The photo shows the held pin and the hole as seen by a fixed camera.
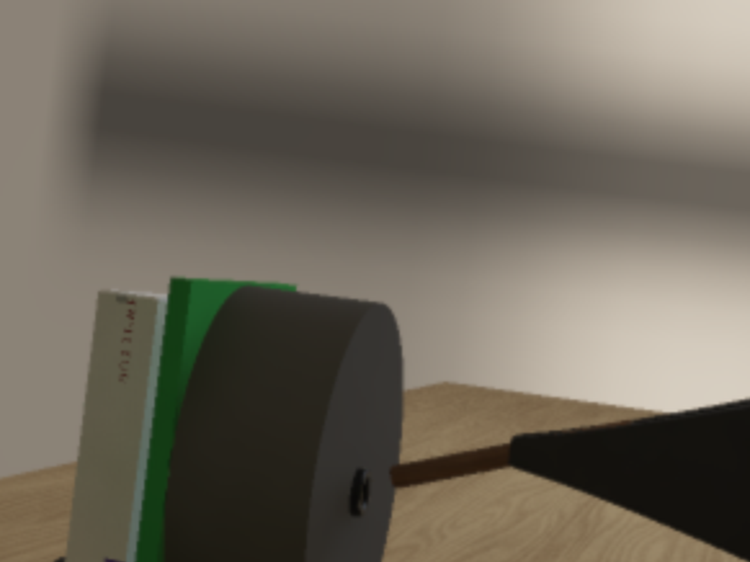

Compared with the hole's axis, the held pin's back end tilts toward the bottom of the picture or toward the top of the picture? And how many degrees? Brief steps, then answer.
Tip at (392, 477)
20 mm back along its center line: (488, 459)
If it were straight, that would be at (490, 492)
The difference has a component of 32.8 px toward the top of the picture
At about 5.03 px/mm, that's 32.8 / 5.03 = 6.5 mm
Its back end leans asin(6.5 / 20) = 19° that way, so its tip points toward the bottom of the picture
=> 19° up

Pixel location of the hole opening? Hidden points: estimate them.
(365, 493)

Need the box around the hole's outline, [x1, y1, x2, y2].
[362, 479, 369, 507]

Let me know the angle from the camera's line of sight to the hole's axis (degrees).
78

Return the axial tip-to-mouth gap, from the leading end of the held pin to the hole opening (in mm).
5.0

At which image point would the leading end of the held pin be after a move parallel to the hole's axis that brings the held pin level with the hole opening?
(368, 474)

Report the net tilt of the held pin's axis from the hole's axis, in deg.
19

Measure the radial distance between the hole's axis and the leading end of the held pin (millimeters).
3.9
